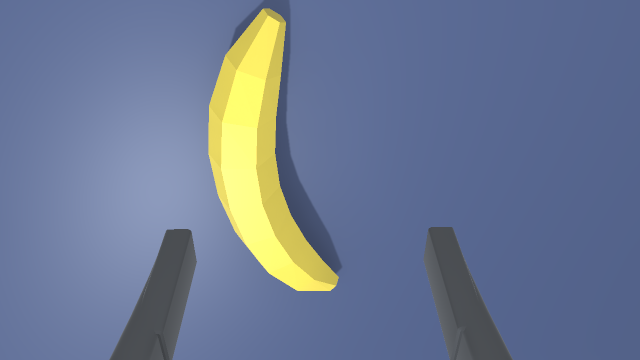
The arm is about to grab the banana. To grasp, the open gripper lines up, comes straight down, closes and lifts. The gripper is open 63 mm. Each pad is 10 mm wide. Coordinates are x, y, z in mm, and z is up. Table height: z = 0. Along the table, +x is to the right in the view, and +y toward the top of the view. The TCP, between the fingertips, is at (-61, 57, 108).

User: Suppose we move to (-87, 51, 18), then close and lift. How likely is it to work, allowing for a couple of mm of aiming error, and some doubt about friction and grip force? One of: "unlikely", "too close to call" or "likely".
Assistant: too close to call
